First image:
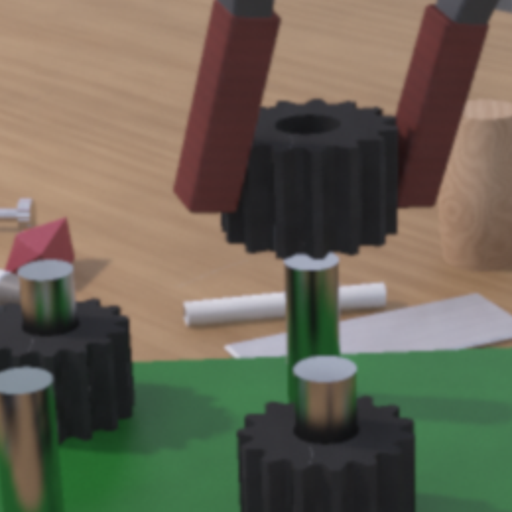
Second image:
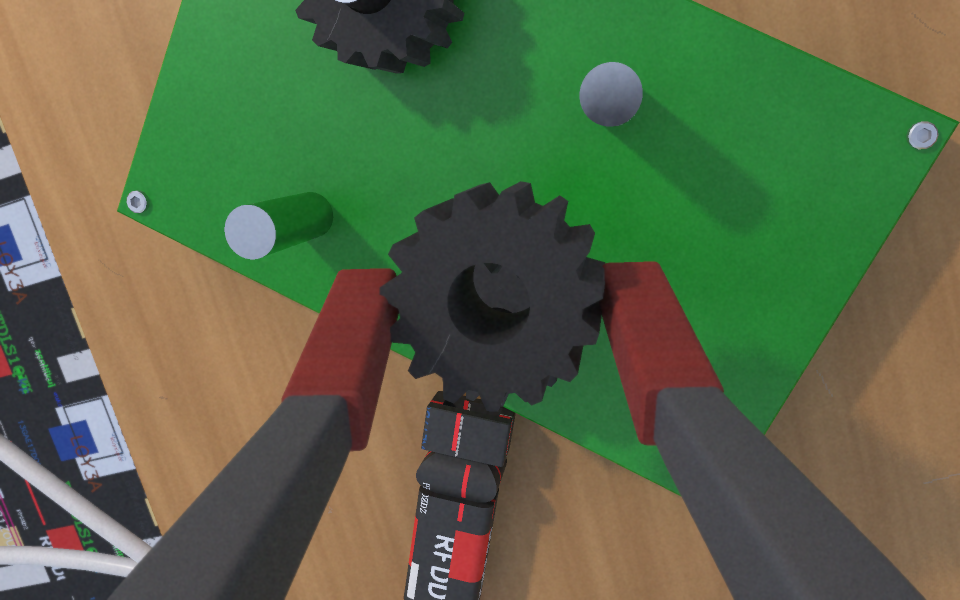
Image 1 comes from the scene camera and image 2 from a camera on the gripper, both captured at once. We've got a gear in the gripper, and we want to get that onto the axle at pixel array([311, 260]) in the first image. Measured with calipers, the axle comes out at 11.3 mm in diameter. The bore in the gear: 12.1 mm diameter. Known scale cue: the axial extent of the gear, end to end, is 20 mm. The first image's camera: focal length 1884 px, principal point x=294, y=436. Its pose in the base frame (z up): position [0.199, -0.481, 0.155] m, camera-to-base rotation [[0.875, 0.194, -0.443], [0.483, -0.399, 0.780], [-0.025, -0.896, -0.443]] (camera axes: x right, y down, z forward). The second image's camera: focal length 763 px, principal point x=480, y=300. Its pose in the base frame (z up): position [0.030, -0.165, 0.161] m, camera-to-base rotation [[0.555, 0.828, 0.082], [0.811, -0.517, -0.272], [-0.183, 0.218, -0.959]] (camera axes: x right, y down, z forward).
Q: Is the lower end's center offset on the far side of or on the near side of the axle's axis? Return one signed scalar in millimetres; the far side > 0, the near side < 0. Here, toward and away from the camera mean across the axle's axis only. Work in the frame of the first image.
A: -34

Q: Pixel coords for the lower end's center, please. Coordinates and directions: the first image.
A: x=310, y=228

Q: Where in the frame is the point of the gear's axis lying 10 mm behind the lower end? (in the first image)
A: x=308, y=176

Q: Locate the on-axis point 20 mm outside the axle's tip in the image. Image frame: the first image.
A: x=309, y=166

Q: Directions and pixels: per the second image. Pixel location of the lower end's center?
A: x=508, y=278

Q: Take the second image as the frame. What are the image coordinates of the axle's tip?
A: x=610, y=94

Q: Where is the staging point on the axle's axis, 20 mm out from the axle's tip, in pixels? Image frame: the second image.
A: x=608, y=89

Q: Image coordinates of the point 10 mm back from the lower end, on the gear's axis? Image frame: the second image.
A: x=499, y=290

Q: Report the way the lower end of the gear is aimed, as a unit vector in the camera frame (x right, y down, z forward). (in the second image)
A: [0.18, -0.22, 0.96]

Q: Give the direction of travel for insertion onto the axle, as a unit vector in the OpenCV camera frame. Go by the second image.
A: [0.18, -0.22, 0.96]

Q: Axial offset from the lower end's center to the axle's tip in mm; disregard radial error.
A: 19 mm

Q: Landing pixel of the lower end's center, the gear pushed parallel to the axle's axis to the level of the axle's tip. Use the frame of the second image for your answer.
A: x=523, y=259

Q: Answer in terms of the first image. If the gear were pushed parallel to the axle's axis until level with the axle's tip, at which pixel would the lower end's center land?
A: x=312, y=325

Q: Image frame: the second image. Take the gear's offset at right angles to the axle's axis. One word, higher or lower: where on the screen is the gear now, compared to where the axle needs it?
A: lower

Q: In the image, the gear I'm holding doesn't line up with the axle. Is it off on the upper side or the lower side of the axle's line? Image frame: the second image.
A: lower
